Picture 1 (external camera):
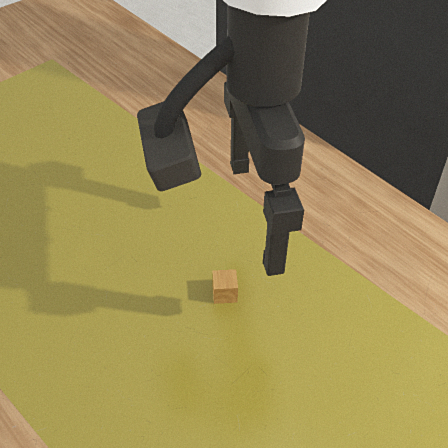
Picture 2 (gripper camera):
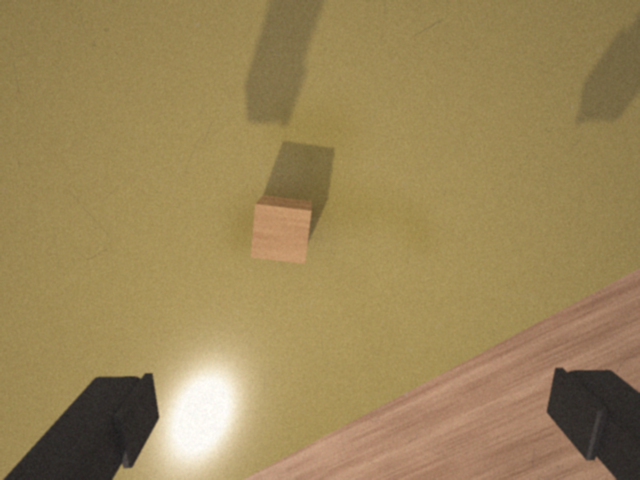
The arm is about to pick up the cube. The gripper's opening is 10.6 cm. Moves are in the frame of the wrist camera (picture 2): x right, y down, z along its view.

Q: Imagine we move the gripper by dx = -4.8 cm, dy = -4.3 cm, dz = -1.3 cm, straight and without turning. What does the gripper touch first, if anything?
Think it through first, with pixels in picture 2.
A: Path of the gripper's tip: (354, 392) to (156, 232)
Height above the table: 7.2 cm to 7.2 cm
Nothing is in the way.
Answer: Nothing

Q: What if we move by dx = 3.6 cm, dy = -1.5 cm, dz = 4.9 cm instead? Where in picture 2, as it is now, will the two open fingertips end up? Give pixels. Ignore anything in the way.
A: (301, 305) and (563, 302)

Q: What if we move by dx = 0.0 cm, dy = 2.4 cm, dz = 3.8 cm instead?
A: (202, 415) and (486, 411)

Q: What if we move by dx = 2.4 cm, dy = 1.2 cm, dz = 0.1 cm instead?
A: (248, 436) and (633, 430)
